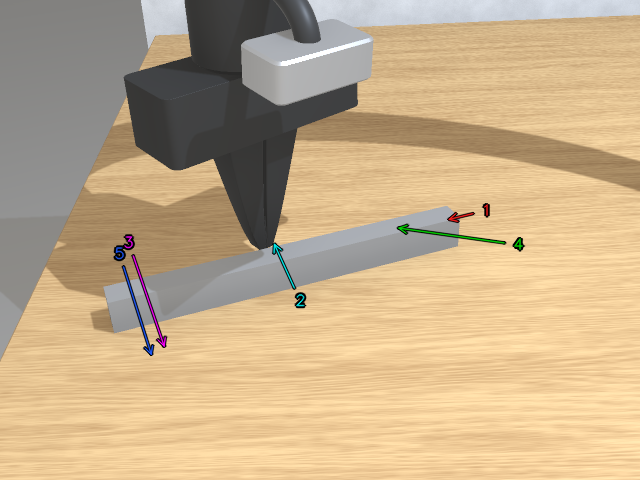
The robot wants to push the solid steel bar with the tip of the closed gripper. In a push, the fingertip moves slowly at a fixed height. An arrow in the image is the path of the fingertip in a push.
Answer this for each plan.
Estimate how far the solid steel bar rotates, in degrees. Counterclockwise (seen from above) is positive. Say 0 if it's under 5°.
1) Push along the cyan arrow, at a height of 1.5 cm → -17
